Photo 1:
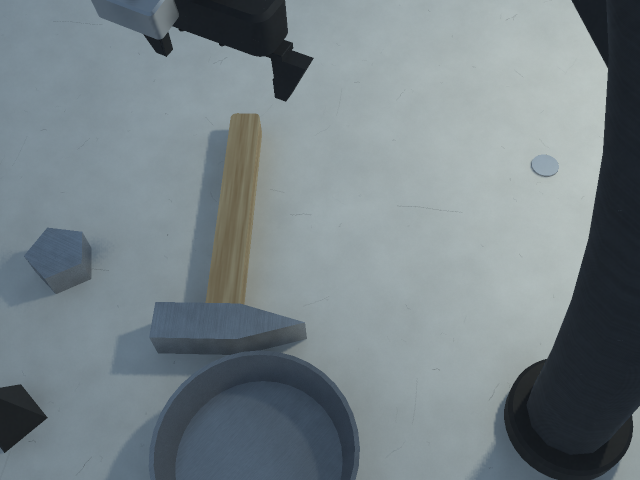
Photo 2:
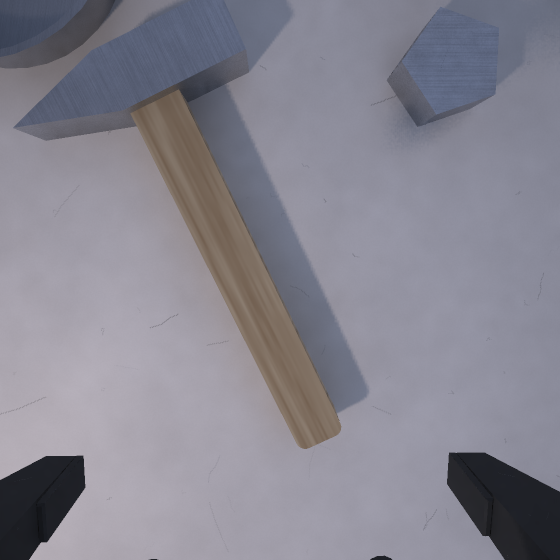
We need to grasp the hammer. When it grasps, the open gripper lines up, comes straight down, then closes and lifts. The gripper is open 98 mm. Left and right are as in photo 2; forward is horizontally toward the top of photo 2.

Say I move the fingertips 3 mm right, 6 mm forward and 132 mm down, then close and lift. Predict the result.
It swings in the fingers, since they grip too far from its center of mass.
